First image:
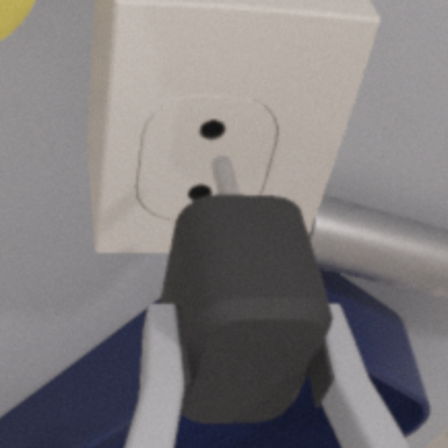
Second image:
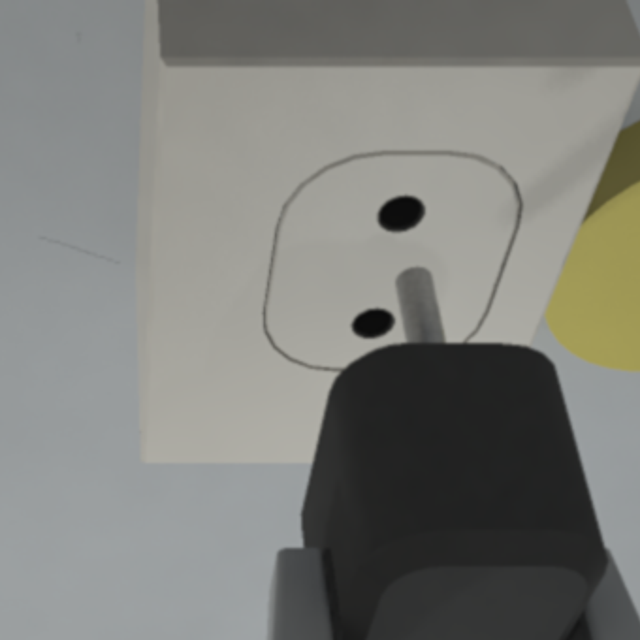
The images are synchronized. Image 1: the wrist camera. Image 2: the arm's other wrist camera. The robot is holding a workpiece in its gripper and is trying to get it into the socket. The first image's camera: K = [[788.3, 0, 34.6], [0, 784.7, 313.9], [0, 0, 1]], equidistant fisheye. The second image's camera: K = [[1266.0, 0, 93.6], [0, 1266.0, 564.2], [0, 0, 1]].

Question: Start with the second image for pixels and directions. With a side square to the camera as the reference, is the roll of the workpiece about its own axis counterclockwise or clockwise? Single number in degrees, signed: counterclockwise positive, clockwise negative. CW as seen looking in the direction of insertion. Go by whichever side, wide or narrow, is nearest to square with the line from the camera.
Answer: -18

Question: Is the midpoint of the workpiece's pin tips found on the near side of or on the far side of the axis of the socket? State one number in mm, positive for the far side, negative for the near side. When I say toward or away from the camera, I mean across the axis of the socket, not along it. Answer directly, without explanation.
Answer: 0
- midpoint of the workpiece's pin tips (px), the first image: x=213, y=195
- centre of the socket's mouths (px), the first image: x=206, y=162
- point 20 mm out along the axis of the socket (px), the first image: x=220, y=226
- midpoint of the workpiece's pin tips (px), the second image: x=397, y=333
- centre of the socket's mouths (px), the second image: x=386, y=271
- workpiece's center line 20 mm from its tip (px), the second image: x=420, y=458
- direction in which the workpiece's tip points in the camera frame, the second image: [0.00, -0.83, 0.56]
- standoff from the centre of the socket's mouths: 11 mm
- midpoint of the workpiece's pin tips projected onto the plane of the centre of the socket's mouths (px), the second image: x=386, y=273
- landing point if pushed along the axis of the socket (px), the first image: x=206, y=161
